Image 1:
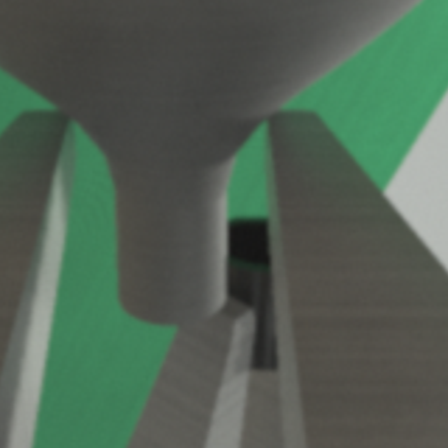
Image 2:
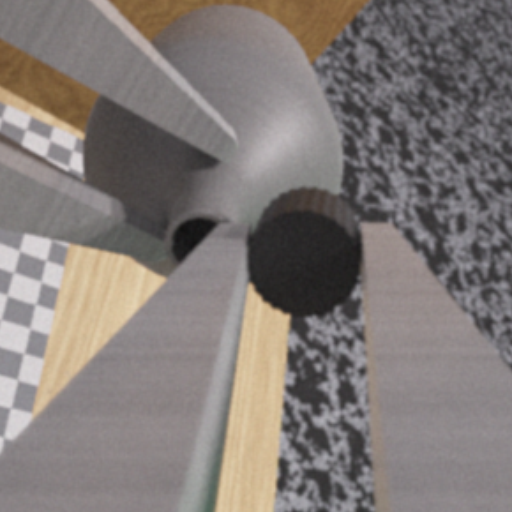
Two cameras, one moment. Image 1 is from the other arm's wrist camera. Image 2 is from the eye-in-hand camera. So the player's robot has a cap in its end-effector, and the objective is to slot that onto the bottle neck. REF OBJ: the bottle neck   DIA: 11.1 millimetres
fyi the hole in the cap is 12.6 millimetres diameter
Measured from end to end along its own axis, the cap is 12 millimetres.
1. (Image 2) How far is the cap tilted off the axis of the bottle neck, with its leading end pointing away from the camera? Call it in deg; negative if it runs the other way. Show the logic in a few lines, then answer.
Leading end at [308, 236]
10 mm back along its center line: [304, 260]
If it were straight, that would be at [313, 262]
The difference has a component of 1.8 px toward the camera
At about 6.45 px/mm, that's 1.8 / 6.45 = 0.3 mm
Its tail end leans asin(0.3 / 10) = 2° that way, so its leading end points away from the camera
Answer: 2

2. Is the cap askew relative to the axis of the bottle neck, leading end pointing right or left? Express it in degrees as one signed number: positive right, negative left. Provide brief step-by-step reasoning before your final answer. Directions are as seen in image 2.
Leading end at [308, 236]
10 mm back along its center line: [304, 260]
If it were straight, that would be at [313, 262]
The difference has a component of 9.3 px left
At about 7.01 px/mm, that's 9.3 / 7.01 = 1.3 mm
Its tail end leans asin(1.3 / 10) = 7° that way, so its leading end points right
Answer: 7

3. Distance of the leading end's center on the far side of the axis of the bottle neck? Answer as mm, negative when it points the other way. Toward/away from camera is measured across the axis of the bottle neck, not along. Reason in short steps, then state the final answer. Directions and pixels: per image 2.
Image 2: leading end at [308, 236], bottle neck at [200, 244]
Image 1: leading end at [267, 243], bottle neck at [171, 296]
Let g be the gap along the axis, d the offset away from image 2's camera, and s the offset to the right in image 2
s ≈ 16.8 mm
In image 2 it looks -4.1 mm out along the axis: 0.38 g + 0.91 d - 0.17 s = -4.1
In image 1 it looks -5.9 mm out along the axis: 0.84 g - 0.3 d - 0.45 s = -5.9
Solving: g = 1.3 mm, d = -1.9 mm
Answer: -1.9

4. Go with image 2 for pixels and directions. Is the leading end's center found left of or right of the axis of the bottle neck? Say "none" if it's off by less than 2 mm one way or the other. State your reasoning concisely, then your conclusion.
Leading end at [308, 236], bottle neck at [200, 244]
Gap along the axis ≈ 1.3 mm
Pushed straight on, it lands at [308, 234]
Its miss has a component of 107.8 px right
Scale that way ≈ 6.44 px/mm
Offset = 107.8 / 6.44 = 16.7 mm
Answer: right
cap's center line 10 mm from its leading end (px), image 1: [262, 322]
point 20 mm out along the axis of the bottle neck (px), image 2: [189, 302]
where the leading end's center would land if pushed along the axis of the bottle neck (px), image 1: [267, 233]

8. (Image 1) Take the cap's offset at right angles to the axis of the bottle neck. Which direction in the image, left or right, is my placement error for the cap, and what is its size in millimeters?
Right, 10.3 mm

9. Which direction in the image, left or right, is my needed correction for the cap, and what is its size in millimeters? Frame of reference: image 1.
Left, 10.3 mm
